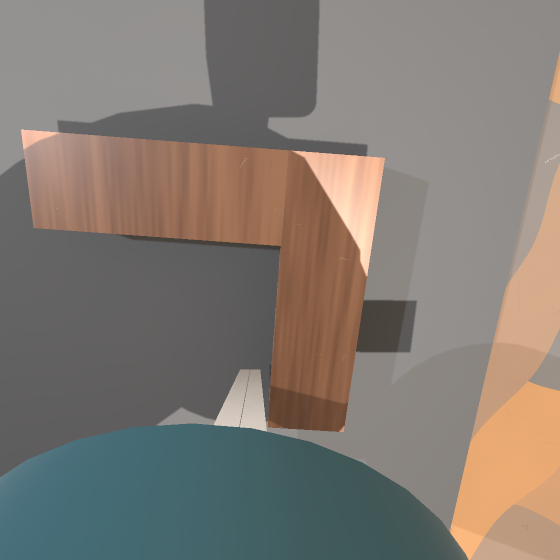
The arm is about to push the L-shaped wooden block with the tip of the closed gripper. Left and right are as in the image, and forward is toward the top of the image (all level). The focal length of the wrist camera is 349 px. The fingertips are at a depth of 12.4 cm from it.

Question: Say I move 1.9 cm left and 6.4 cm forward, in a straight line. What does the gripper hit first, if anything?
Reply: The L-shaped wooden block
